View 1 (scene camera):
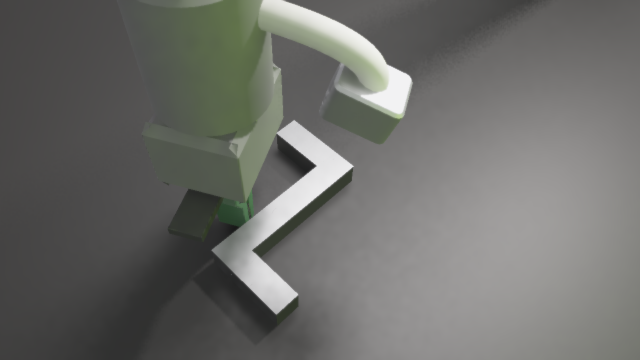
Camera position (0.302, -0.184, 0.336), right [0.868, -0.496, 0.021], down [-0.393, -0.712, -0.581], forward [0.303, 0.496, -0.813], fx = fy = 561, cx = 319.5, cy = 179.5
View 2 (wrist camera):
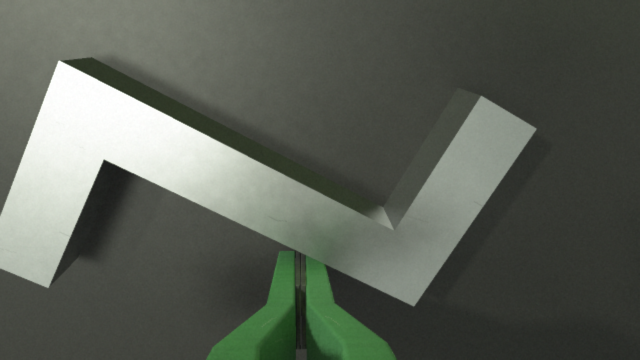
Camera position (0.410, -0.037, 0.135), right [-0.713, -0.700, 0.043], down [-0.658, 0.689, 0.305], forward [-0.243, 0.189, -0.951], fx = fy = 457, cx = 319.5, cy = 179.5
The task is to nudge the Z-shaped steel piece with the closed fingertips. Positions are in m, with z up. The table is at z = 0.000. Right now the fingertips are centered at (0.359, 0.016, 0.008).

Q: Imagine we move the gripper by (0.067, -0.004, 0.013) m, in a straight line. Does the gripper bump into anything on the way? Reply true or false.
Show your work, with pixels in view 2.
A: Path of the gripper's tip: (300, 280) to (116, 136)
Height above the table: 0.008 m to 0.021 m
After 0.004 m, a finger hits the Z-shaped steel piece at (314, 258).
Answer: true
